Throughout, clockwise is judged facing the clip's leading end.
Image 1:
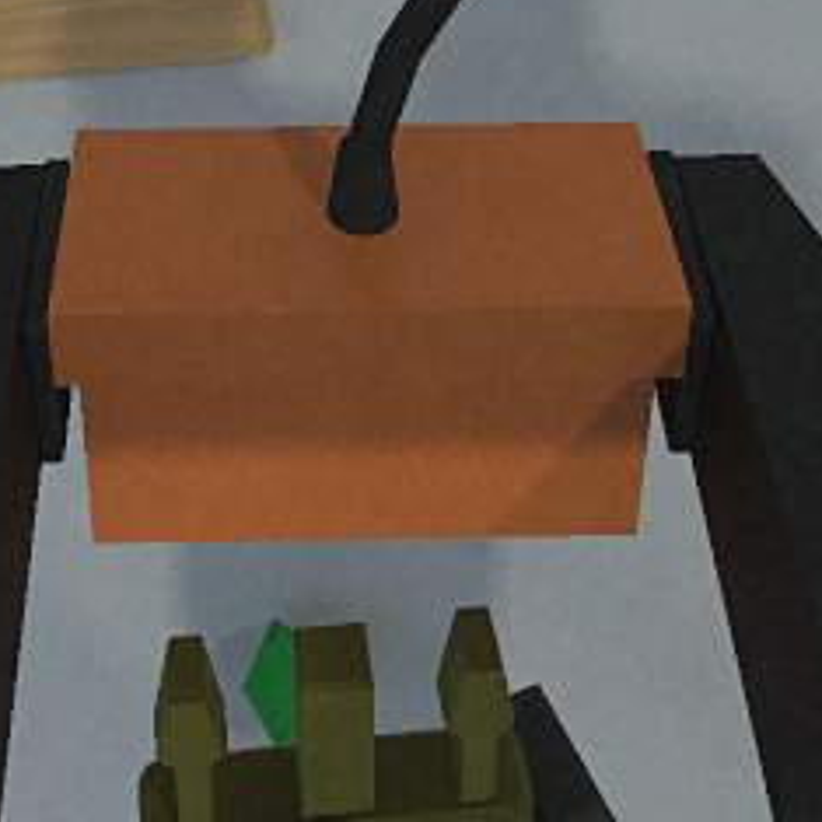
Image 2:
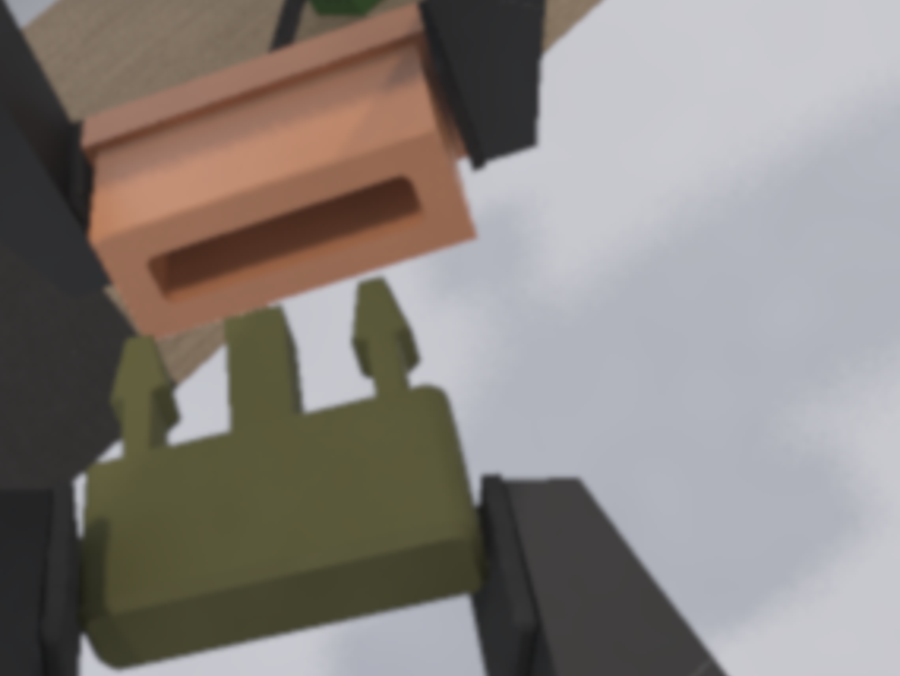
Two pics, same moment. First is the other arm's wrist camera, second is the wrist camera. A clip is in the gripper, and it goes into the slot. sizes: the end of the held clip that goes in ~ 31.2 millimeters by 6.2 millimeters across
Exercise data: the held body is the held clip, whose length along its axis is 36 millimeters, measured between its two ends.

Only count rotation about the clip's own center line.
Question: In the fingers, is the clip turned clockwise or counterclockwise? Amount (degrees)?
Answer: 16.0 deg clockwise
